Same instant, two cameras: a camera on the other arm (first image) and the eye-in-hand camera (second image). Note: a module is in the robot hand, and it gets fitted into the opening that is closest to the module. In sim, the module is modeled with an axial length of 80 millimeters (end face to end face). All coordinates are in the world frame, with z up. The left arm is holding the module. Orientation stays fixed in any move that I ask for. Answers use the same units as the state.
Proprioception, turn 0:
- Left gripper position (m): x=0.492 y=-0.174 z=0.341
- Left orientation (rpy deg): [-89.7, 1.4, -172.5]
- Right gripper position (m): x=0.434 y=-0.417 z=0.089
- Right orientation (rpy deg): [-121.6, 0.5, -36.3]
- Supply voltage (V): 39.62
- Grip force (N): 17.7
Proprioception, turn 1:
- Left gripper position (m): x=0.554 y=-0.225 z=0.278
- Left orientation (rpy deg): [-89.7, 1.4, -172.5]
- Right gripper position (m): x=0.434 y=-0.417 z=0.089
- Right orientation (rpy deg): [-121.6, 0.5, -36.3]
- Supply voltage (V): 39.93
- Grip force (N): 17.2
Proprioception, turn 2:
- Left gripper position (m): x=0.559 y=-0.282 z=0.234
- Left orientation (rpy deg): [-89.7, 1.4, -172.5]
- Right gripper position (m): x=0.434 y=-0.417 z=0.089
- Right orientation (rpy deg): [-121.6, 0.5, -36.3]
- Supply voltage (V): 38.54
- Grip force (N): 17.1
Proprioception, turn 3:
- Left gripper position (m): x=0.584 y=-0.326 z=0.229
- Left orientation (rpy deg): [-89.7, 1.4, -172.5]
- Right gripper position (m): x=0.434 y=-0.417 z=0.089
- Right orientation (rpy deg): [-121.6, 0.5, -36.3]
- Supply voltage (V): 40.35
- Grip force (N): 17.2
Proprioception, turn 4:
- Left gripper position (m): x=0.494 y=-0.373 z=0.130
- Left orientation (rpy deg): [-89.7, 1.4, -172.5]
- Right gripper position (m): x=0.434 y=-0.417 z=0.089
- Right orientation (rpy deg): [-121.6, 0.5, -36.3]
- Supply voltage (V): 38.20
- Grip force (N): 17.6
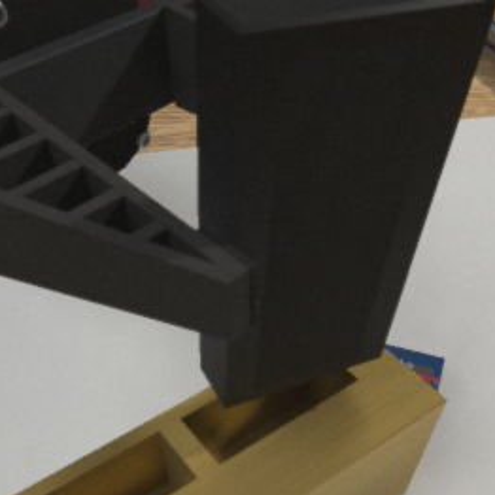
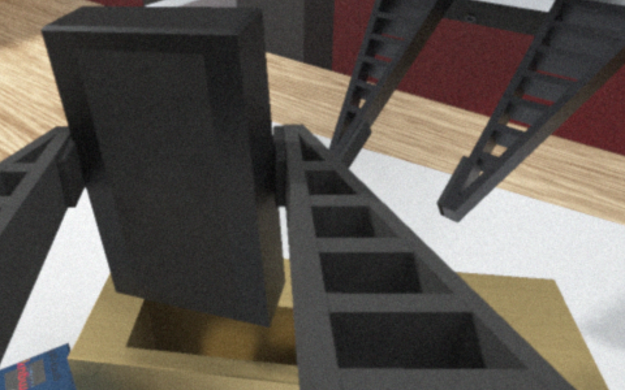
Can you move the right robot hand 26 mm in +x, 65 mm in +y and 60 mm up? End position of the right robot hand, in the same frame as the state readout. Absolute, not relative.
x=0.460 y=-0.352 z=0.149

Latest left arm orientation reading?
[-89.7, 1.4, -172.5]
